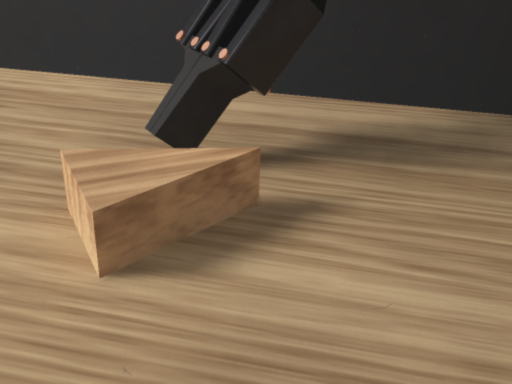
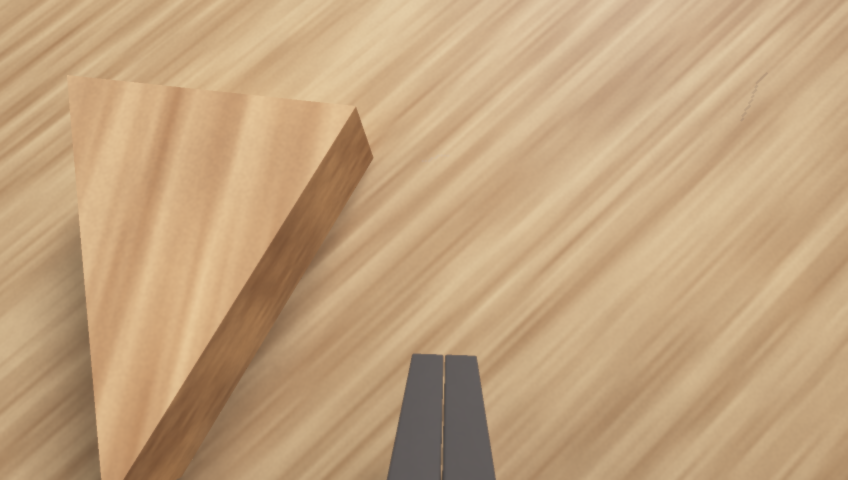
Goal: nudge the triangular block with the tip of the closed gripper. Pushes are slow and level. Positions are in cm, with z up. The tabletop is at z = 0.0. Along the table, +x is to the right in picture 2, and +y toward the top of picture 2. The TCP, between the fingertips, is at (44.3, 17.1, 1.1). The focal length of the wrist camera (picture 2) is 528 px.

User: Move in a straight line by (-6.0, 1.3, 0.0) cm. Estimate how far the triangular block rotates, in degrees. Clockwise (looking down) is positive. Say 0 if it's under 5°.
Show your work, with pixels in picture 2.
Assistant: The push goes from (443, 403) to (124, 327).
In picture 2, it goes mostly left.
The center of mass is at (208, 231).
The push's line passes below the center of mass.
Pushing left, below the center of mass, turns it clockwise.
Answer: 42

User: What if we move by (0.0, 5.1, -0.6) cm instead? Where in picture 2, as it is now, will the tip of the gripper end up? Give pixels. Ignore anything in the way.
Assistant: (441, 146)

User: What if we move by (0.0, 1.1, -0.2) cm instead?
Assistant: (442, 339)
